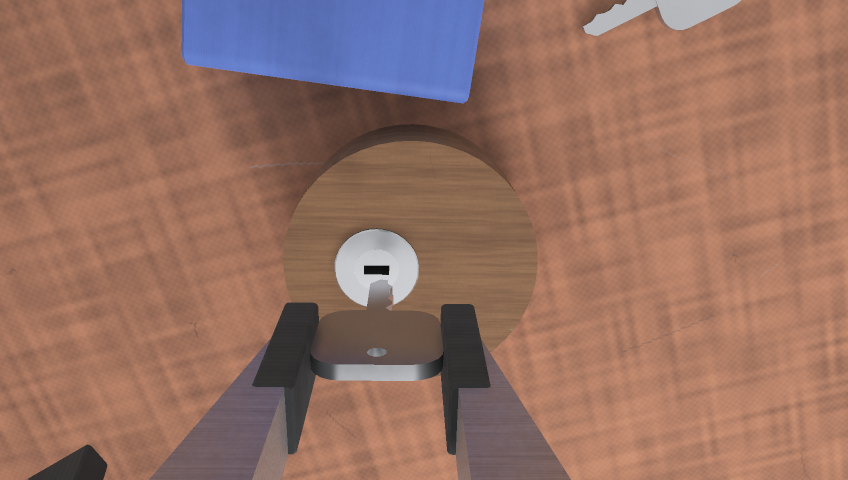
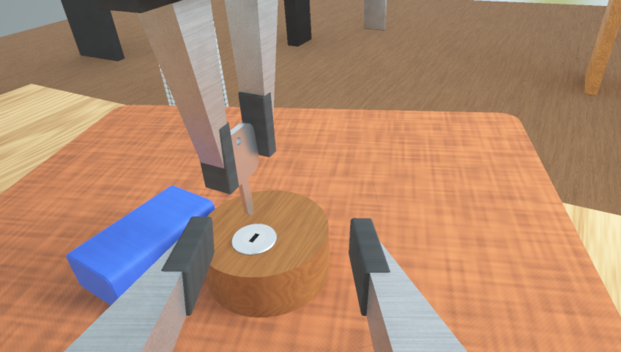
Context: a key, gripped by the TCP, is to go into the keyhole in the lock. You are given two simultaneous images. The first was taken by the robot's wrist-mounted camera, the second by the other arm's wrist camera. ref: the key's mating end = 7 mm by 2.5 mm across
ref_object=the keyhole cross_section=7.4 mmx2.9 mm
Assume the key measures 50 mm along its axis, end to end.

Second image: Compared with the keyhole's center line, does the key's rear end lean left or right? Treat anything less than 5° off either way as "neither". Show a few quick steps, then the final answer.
Tip at (250, 213)
30 mm back along its center line: (241, 166)
If it were straight, that would be at (242, 166)
The difference has a component of 1.5 px left
At about 2.02 px/mm, that's 1.5 / 2.02 = 0.7 mm
Its rear end leans asin(0.7 / 30) = 1° that way, so its tip points right
Answer: neither

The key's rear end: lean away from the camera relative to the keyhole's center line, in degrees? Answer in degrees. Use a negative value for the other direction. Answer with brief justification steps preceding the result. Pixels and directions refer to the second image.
If it were straight, the key would be seen about 53° from end-on
It's seen about 54° from end-on
Its rear end leans 54 - 53 = 1° away from the camera, so its tip points towards the camera
Answer: 1

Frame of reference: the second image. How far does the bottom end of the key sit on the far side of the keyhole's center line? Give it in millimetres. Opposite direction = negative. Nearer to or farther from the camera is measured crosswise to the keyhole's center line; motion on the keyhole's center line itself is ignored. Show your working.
The second image: tip at (250, 213), keyhole at (254, 237)
The first image: tip at (383, 284), keyhole at (376, 270)
Let g be the gap along the axis, d the offset away from the second image's camera, and s the offset to the right in the second image
s ≈ 0.4 mm
In the second image it looks 13.0 mm out along the axis: 0.76 g + 0.65 d = 13.0
In the first image it looks 3.5 mm out along the axis: 0.36 g - 0.66 d + 0.65 s = 3.5
Solving: g = 14.5 mm, d = 3.0 mm
Answer: 3.0

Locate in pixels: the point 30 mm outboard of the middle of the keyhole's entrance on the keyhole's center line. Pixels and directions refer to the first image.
(371, 313)

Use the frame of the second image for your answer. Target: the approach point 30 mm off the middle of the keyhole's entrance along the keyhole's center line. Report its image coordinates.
(246, 193)

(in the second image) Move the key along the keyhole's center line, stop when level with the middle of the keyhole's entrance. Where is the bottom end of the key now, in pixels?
(254, 234)

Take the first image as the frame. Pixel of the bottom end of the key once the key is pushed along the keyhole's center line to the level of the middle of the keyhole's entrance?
(385, 265)

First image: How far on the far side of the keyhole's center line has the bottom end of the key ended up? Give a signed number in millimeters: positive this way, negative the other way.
-1.8

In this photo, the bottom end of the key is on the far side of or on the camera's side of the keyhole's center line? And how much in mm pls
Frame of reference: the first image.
1.8 mm to the camera's side
